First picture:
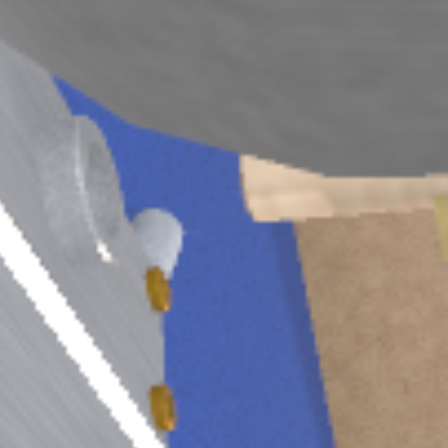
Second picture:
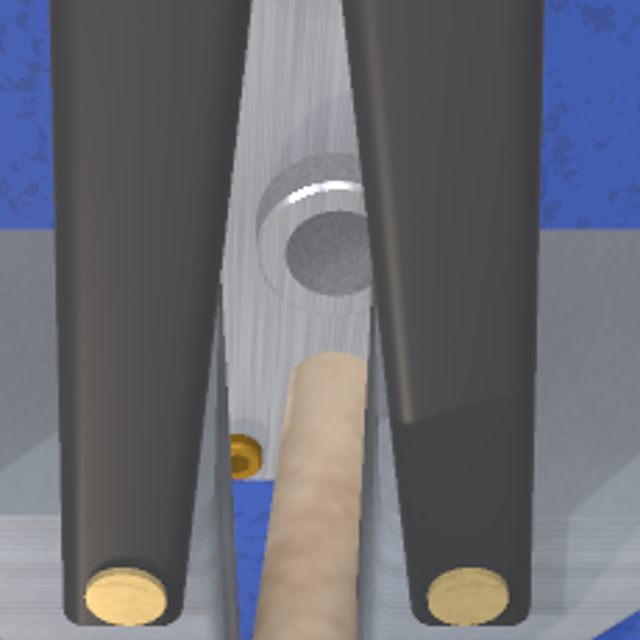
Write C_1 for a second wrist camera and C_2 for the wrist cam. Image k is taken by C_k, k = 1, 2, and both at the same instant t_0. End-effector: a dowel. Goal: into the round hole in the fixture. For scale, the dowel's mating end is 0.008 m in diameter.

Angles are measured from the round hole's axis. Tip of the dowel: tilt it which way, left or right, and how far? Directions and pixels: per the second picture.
6° to the left
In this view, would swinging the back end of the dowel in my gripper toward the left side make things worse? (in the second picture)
Yes
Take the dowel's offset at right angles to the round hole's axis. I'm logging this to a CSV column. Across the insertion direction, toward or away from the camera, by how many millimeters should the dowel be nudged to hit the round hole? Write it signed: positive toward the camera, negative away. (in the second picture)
1.5
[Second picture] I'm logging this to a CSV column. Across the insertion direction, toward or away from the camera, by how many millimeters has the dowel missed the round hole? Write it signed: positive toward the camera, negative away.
-1.5
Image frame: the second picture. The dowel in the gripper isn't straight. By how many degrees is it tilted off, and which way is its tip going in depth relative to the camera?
3°, tip away from the camera
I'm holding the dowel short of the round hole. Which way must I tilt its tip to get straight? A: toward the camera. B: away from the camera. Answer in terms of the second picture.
A
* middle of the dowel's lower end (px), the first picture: (248,180)
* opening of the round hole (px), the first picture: (104,190)
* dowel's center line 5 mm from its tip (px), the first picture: (301,175)
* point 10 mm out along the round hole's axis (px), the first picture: (211,174)
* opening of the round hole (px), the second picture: (337,254)
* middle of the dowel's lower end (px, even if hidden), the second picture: (337,386)
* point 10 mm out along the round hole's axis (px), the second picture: (338,343)
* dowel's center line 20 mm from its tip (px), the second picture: (313,573)
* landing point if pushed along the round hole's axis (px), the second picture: (335,269)
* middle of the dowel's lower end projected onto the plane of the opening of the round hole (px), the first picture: (109,200)
